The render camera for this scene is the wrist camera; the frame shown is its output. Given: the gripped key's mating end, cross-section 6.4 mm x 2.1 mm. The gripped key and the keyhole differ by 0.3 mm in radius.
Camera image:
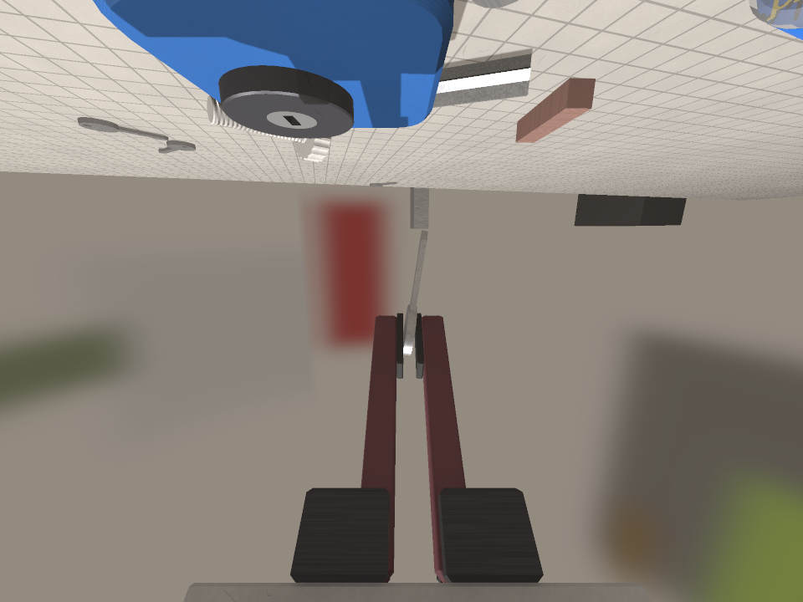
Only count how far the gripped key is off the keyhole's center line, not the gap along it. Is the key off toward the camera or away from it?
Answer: away
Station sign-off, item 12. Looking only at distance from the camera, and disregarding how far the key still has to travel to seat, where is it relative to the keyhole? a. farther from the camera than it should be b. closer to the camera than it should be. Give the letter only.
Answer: a
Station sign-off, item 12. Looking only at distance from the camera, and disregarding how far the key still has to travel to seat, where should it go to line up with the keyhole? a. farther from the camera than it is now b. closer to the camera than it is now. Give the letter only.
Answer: b
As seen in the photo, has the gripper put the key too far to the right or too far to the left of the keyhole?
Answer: It has put it too far to the right.
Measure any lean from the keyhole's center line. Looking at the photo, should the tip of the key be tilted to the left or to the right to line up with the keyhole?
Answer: To the left.
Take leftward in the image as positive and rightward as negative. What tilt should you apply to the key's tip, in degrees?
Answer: 8°
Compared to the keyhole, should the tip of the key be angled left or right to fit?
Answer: Left.
